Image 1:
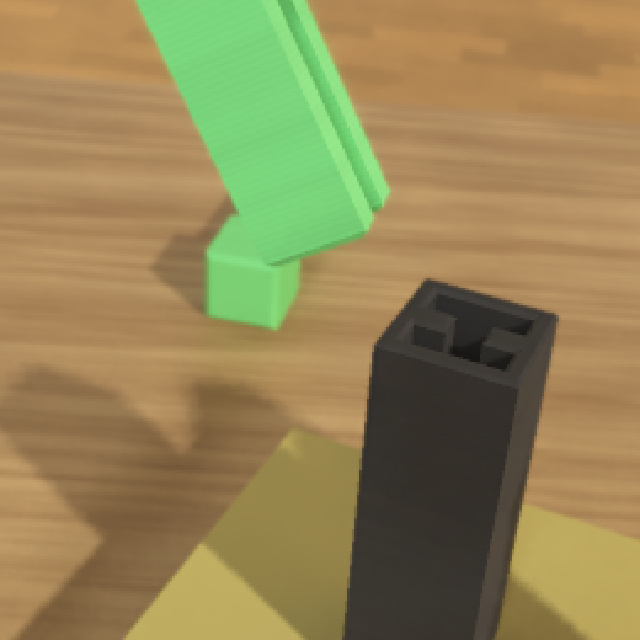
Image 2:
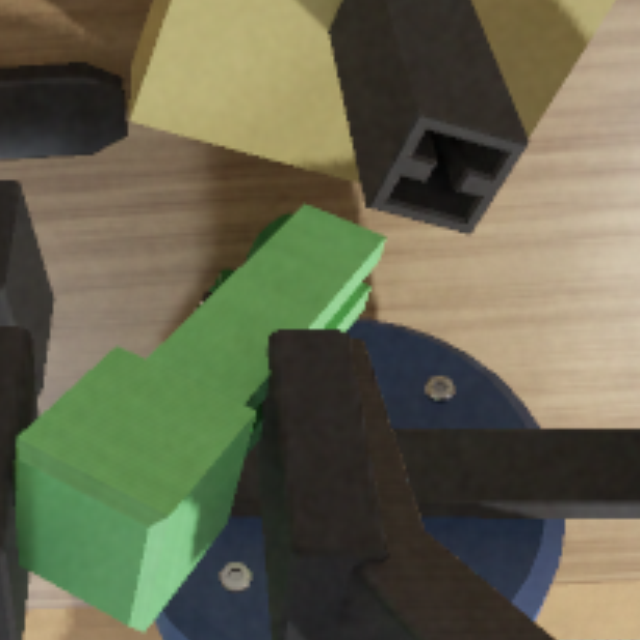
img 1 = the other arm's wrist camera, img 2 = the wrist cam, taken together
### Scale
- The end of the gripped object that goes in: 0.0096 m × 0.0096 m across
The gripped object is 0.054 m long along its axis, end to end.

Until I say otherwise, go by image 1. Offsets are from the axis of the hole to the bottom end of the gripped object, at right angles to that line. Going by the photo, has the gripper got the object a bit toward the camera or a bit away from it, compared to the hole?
A bit toward the camera, 3.3 mm.
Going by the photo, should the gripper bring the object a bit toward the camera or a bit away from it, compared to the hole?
A bit away from the camera, 3.3 mm.
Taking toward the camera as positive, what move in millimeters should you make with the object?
-3.3 mm
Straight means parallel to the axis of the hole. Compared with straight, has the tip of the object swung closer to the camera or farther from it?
closer
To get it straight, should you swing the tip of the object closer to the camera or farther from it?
farther
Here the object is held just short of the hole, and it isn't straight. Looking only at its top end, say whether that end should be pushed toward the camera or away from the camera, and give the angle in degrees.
Toward the camera, 10°
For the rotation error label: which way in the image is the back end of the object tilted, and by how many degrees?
Left, 29°
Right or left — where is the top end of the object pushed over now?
It is pushed over to the left.
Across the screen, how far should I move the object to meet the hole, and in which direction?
13.2 mm to the right
